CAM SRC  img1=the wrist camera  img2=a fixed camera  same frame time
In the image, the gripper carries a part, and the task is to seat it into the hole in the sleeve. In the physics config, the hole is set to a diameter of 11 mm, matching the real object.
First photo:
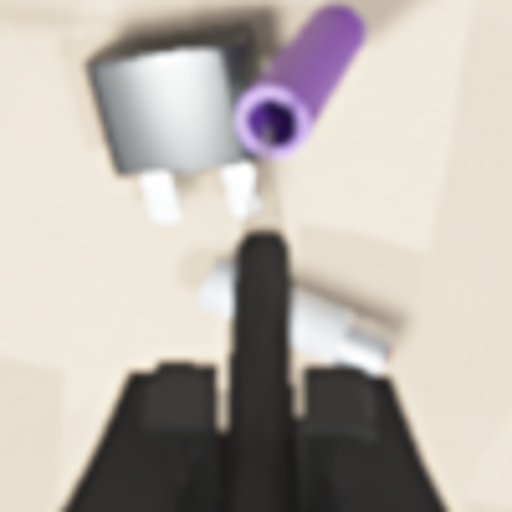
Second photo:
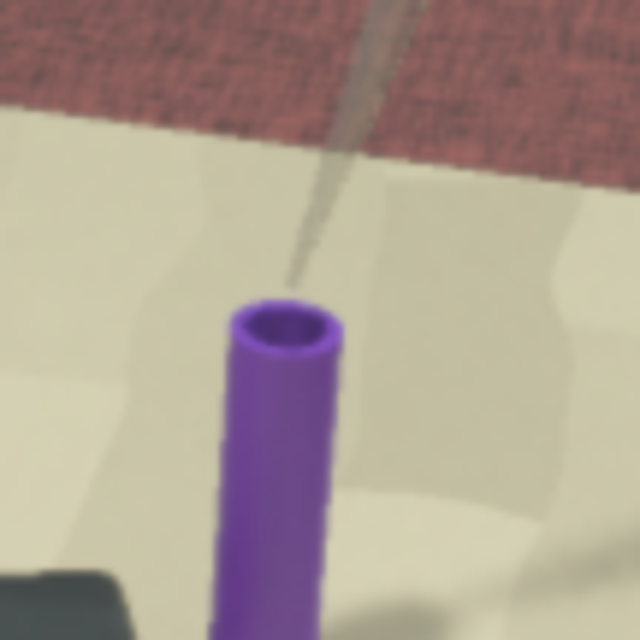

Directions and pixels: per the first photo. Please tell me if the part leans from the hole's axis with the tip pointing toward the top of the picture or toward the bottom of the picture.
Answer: down

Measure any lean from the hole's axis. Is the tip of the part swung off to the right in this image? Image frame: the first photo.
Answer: No.

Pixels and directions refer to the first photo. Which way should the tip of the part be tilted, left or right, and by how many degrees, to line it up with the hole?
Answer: Right, 15 degrees

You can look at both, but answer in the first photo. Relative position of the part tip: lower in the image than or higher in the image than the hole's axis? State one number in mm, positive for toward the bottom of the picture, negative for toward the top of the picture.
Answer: -1
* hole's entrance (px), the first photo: (272, 123)
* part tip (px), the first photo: (265, 129)
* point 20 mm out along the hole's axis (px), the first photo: (244, 164)
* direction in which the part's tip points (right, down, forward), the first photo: [0.01, -0.47, 0.88]
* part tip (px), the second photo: (289, 288)
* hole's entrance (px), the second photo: (286, 327)
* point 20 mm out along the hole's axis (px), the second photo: (296, 191)
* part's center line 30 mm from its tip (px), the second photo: (365, 86)
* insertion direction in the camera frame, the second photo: [-0.09, 0.83, 0.55]
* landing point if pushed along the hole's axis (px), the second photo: (286, 324)
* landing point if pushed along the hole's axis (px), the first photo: (273, 119)
